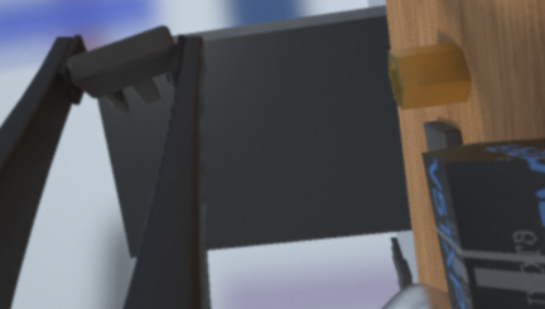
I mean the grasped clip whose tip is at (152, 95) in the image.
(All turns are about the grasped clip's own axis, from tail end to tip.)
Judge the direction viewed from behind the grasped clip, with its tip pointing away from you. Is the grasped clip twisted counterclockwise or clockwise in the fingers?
Counterclockwise
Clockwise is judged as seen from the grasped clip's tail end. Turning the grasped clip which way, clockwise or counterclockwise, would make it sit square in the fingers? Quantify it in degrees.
Clockwise, 22 degrees
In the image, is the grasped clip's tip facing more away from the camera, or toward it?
Away
